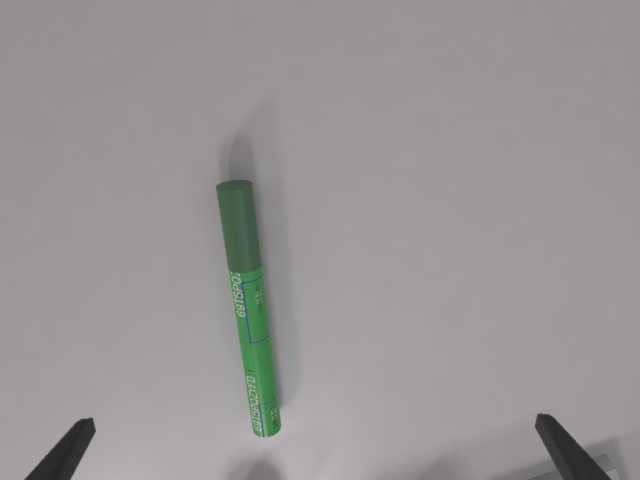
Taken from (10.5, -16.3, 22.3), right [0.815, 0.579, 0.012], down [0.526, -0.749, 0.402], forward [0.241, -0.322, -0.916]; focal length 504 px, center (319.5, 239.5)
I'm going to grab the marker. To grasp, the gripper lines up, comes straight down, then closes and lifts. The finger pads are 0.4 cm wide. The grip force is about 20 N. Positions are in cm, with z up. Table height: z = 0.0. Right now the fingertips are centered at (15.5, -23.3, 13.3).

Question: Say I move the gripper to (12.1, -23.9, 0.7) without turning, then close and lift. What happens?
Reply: It's held firmly, and lifts cleanly.

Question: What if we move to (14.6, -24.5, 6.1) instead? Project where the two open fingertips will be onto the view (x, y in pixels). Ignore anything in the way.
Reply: (136, 288) and (414, 286)

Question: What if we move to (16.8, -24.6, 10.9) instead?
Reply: (152, 411) and (504, 408)

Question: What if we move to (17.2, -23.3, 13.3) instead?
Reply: (160, 454) and (585, 450)

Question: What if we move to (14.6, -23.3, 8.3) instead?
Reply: (131, 295) and (452, 293)

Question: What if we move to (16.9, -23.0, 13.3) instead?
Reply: (157, 440) and (588, 436)
